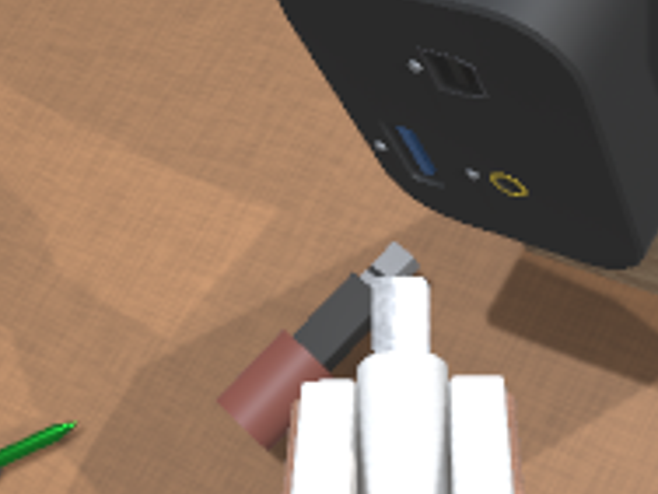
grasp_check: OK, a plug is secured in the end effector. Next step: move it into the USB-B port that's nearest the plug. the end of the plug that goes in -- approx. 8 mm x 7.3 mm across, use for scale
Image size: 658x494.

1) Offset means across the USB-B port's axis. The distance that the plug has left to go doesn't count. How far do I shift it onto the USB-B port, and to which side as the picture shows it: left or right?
8.4 mm to the left
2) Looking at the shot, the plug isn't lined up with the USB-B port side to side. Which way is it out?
Right
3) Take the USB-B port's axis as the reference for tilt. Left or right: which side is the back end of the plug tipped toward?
Right
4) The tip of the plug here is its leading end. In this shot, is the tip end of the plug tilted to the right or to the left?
It's tilted to the left.
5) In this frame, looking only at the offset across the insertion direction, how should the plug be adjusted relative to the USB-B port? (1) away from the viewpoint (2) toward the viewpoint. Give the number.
1
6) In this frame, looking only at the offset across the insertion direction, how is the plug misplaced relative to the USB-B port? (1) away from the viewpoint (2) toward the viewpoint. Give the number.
2
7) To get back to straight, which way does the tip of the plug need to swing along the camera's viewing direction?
Toward the camera
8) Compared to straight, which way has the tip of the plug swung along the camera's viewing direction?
Away from the camera
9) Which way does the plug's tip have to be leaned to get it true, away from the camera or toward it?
Toward
